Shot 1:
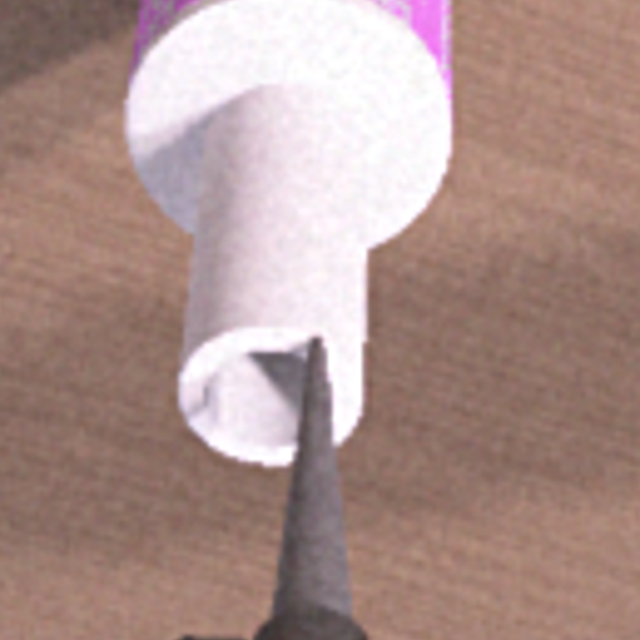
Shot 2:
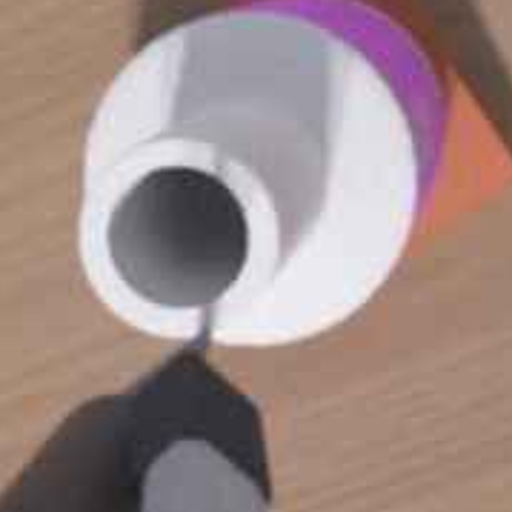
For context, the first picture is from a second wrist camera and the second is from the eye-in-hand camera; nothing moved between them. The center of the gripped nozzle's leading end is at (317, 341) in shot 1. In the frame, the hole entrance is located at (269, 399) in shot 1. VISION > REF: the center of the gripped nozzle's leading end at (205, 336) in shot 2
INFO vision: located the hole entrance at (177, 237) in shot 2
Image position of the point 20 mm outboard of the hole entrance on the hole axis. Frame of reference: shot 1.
(260, 530)

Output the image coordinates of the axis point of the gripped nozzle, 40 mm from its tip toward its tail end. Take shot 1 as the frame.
(311, 612)

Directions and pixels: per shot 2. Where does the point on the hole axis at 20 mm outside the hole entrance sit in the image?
(139, 269)

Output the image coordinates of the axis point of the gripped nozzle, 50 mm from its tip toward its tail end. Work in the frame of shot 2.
(105, 479)

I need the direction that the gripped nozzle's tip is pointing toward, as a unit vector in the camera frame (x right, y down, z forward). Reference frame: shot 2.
[0.19, -0.19, 0.96]

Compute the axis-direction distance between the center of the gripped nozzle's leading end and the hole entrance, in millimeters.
0.2 mm

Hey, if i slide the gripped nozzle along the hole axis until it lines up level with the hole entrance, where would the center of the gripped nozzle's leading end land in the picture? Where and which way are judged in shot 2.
(205, 336)

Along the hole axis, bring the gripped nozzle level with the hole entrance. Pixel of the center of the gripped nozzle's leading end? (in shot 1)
(317, 340)

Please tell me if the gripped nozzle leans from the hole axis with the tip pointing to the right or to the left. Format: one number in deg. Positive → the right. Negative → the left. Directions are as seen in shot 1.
-1

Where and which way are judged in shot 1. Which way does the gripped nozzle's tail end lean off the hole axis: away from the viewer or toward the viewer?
Toward

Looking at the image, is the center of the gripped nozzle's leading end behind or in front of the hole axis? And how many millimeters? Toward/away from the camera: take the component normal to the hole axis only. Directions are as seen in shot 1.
In front, 9.0 mm

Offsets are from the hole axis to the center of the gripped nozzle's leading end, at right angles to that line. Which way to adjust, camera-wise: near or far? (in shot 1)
Far.
